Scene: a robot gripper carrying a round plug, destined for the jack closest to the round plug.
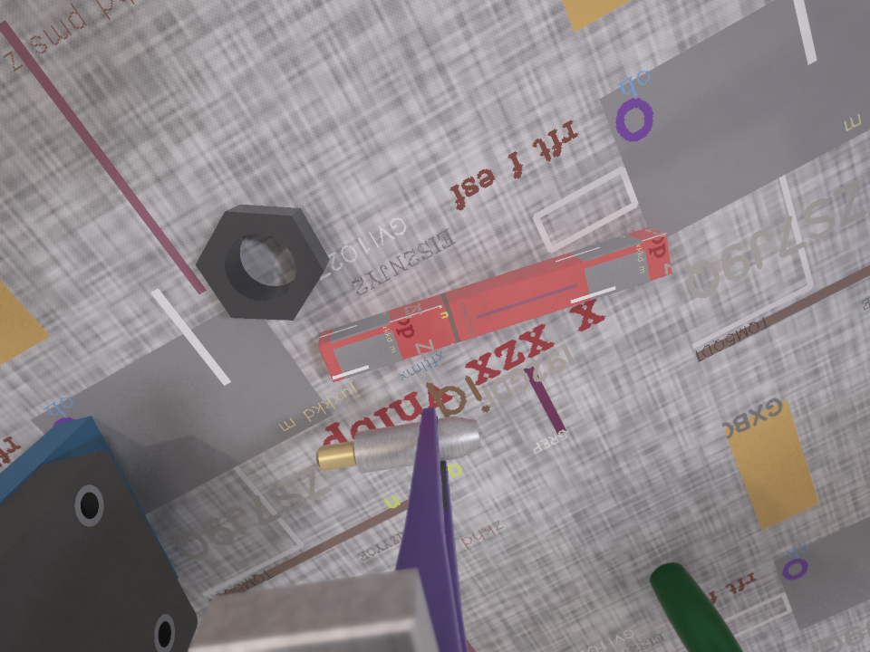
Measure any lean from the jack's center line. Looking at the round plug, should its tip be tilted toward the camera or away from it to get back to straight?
toward
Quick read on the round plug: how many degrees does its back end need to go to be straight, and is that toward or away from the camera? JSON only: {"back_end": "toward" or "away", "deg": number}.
{"back_end": "away", "deg": 3}
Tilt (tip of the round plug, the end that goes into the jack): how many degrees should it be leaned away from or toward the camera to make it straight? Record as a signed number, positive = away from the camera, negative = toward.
-3°
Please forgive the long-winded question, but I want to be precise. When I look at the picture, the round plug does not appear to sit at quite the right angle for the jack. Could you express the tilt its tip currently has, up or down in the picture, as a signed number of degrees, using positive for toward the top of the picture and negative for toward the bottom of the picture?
+5°
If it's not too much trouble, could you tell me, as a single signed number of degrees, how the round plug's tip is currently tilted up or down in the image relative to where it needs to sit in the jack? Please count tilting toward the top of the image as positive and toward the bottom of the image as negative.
+5°
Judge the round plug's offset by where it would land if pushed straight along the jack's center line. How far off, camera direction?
2.3 mm too close to the camera.
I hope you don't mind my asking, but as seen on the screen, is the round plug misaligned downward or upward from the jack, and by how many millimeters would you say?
Downward, 3.2 mm
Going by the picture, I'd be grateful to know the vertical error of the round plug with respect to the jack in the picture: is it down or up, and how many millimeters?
Down, 3.2 mm
